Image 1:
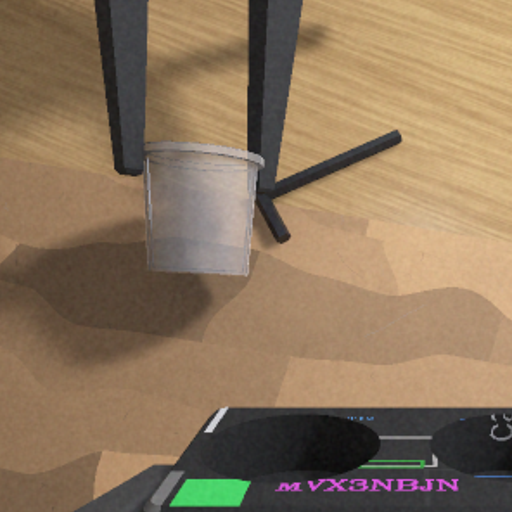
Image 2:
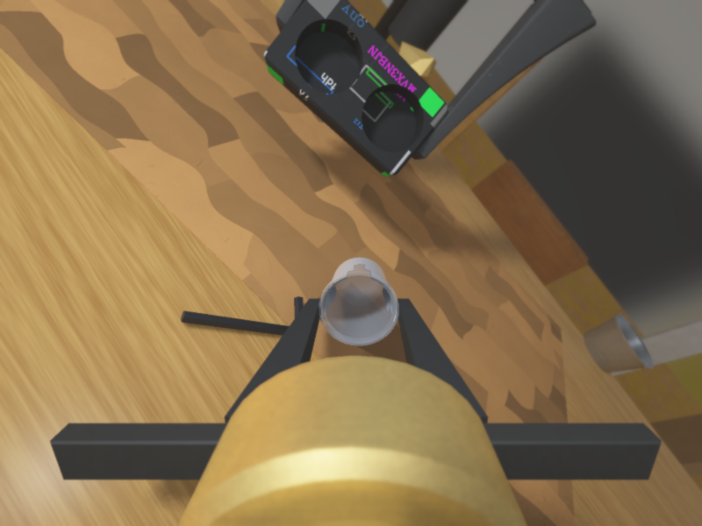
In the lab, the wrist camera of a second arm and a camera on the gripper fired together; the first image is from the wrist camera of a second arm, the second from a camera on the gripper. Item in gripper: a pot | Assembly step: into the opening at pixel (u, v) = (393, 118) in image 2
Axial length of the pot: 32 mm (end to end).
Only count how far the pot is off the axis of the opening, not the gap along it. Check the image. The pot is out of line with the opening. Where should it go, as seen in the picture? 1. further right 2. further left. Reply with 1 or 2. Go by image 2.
1

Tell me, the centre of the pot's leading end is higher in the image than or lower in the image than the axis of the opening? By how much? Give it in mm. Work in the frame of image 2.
lower, 81.1 mm

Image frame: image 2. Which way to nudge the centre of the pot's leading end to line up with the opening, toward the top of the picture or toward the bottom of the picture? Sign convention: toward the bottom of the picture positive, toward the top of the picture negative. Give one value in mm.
-81.1

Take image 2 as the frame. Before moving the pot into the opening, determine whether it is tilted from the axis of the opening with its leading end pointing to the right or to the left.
right

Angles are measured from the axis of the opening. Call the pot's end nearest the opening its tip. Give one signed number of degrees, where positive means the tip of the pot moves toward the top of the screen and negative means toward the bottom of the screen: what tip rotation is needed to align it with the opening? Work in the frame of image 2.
-7
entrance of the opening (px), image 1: (292, 445)
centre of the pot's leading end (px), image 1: (198, 273)
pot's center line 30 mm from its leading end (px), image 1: (200, 160)
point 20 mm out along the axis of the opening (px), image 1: (286, 340)
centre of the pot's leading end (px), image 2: (359, 282)
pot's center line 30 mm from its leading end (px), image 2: (358, 308)
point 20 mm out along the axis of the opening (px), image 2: (404, 109)
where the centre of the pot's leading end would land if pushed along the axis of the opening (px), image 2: (353, 274)
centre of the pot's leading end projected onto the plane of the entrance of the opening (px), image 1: (204, 340)

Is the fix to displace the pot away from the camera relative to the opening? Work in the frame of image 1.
No

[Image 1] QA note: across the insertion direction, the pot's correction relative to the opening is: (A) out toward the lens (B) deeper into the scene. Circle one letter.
A
